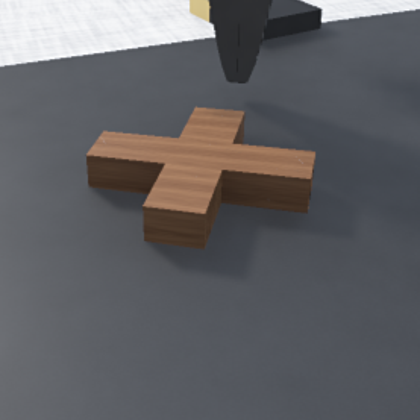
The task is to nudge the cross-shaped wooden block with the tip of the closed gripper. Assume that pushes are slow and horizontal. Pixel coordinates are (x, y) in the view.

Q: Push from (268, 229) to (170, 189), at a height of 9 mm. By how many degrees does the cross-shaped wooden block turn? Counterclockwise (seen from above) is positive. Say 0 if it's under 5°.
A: -28
